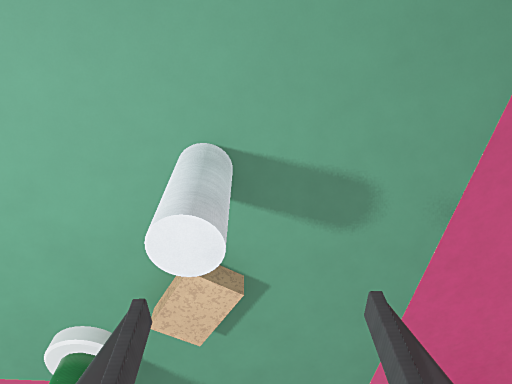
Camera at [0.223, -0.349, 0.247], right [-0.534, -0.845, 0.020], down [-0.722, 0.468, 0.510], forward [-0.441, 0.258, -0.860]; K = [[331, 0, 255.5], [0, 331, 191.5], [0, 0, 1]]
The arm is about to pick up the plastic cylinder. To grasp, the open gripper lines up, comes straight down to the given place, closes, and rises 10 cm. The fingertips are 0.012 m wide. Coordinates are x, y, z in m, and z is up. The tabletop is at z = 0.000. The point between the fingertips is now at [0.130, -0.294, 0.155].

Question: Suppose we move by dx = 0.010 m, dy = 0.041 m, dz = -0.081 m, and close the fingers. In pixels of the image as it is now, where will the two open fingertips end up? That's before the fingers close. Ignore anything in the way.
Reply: [121, 221] and [260, 216]

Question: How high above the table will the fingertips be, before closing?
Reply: 0.075 m

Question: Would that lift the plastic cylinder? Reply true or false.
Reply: true
